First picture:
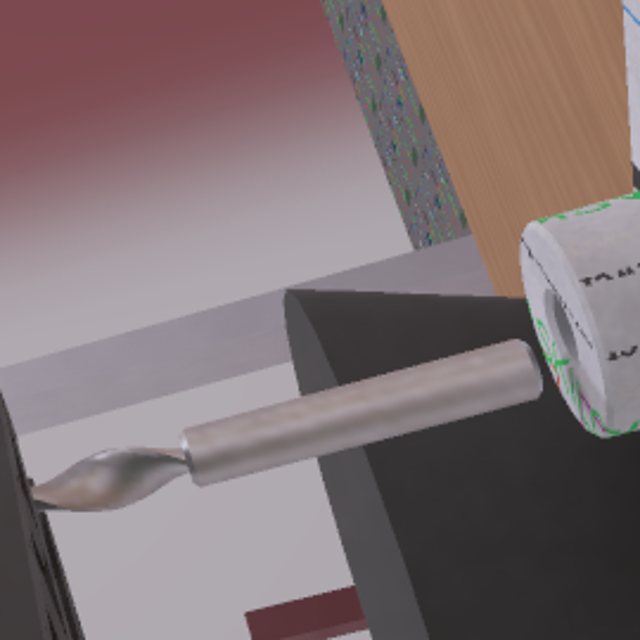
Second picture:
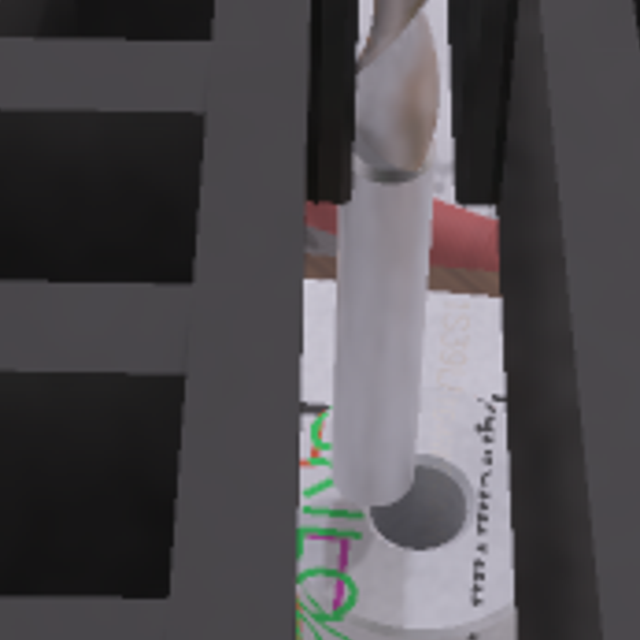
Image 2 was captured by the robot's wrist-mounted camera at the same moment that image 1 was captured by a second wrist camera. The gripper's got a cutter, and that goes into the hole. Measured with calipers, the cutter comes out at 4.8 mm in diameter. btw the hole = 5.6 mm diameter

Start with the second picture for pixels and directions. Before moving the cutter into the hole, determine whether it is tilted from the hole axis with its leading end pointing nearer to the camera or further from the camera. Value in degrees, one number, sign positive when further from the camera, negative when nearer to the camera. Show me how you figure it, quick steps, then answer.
If it were straight, the cutter would be seen about 36° from end-on
It's seen about 36° from end-on
Its back end leans 36 - 36 = 0°
So: 0
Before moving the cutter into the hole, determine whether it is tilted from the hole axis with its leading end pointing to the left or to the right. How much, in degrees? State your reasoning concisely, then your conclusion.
Leading end at [372, 475]
30 mm back along its center line: [391, 97]
If it were straight, that would be at [391, 97]
The difference has a component of 0.0 px to the right
At about 20.45 px/mm, that's 0.0 / 20.45 = 0.0 mm
Its back end leans asin(0.0 / 30) = 0° that way
So: 0°
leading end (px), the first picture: [533, 366]
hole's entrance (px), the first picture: [561, 330]
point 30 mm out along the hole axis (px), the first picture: [169, 436]
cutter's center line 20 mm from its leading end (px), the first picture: [273, 436]
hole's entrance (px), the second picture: [418, 502]
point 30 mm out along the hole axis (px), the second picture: [444, 133]
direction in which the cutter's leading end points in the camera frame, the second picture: [-0.03, 0.80, 0.60]
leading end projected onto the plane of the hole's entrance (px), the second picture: [371, 501]
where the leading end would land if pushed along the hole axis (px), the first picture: [565, 358]
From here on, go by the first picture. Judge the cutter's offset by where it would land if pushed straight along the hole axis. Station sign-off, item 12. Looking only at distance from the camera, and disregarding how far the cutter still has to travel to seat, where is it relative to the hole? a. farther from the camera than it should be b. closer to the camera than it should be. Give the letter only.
a
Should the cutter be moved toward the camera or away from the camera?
toward the camera
